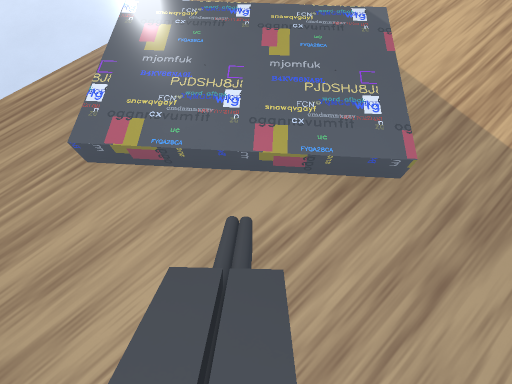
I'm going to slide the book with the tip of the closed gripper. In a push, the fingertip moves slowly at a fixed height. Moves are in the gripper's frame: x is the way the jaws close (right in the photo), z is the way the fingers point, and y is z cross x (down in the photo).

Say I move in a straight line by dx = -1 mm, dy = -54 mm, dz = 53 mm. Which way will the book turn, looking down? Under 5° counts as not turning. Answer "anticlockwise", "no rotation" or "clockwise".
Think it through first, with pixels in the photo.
The push goes from (239, 235) to (243, 115).
In the photo, it goes mostly up.
The center of mass is at (248, 78).
The push's line passes through the center of mass.
Pushing up, through the center of mass, slides it with almost no turn.
Answer: no rotation

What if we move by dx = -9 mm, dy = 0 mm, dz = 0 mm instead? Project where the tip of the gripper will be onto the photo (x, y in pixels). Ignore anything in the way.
(221, 235)

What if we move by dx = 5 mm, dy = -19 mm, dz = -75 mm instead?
(234, 312)

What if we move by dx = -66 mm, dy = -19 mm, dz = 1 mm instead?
(103, 196)

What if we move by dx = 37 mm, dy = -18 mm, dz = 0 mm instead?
(316, 202)
